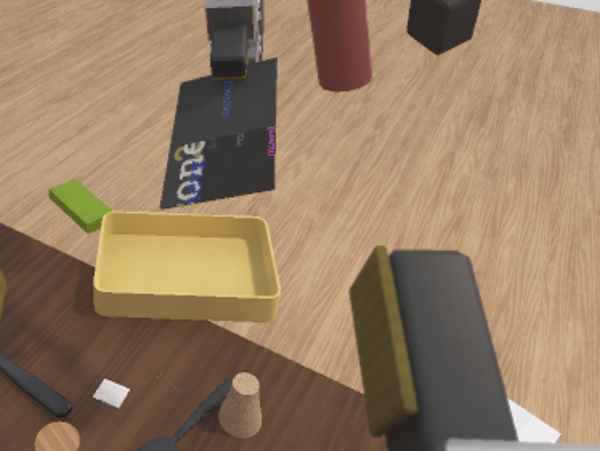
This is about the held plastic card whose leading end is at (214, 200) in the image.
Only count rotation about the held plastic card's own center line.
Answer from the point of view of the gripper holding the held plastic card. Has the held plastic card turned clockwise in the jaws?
yes
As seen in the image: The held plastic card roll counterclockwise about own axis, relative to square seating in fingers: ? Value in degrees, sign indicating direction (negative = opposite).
17
